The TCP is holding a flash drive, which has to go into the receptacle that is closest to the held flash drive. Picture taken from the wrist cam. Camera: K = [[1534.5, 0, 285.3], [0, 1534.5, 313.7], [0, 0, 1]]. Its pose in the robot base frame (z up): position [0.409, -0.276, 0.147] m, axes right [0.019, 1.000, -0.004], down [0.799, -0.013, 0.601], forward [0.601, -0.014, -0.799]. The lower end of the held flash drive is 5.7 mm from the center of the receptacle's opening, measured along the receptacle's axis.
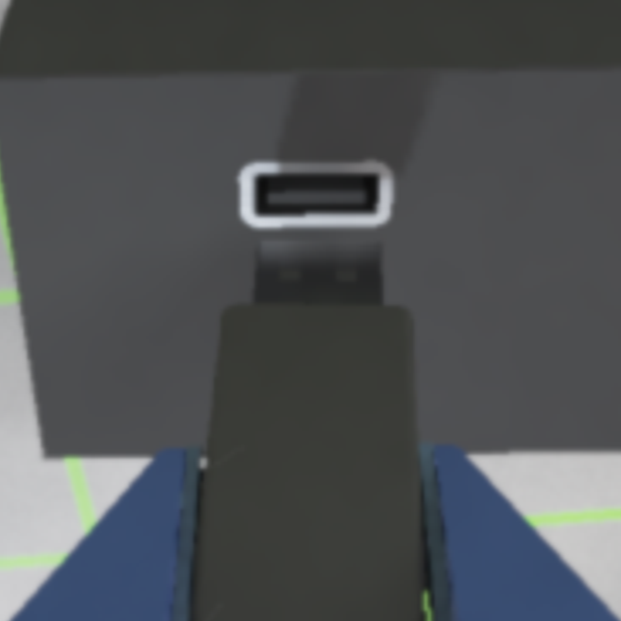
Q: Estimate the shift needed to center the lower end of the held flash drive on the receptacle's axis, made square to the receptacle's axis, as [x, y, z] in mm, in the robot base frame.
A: [-3.7, -0.3, 0.0]
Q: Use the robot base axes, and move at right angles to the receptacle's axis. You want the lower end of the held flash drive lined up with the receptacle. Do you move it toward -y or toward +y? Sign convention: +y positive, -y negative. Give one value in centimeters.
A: -0.03
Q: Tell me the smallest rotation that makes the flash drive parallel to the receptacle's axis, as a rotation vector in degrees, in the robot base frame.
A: [-2, -1, 0]
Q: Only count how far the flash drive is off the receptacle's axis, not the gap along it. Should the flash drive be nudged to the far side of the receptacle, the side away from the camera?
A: No
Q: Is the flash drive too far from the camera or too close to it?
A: Too far from the camera, by 3.7 mm.
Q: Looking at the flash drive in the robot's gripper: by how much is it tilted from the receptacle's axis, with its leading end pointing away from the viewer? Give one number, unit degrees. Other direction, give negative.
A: -1.2
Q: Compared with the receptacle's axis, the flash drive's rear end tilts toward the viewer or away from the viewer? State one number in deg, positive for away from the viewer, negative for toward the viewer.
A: 1.2
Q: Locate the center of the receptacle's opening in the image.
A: (315, 194)
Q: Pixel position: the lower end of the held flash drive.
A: (319, 258)
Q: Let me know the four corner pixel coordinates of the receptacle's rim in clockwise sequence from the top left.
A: (251, 173), (379, 171), (378, 215), (253, 216)
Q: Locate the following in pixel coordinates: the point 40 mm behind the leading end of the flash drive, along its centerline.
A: (310, 565)
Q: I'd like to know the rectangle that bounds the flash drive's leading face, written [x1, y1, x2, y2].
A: [257, 239, 382, 277]
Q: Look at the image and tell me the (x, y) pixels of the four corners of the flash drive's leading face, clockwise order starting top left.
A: (257, 239), (382, 240), (381, 277), (258, 276)
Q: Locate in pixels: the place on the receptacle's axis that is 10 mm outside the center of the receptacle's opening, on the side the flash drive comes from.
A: (317, 252)
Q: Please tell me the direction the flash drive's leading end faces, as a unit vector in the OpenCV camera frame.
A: [0.04, -0.62, 0.79]
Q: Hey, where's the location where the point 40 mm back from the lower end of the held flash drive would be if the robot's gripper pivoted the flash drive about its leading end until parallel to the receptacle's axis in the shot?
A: (327, 557)
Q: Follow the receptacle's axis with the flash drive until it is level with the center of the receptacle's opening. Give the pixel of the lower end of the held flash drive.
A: (319, 226)
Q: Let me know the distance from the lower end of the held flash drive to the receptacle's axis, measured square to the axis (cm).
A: 0.37 cm
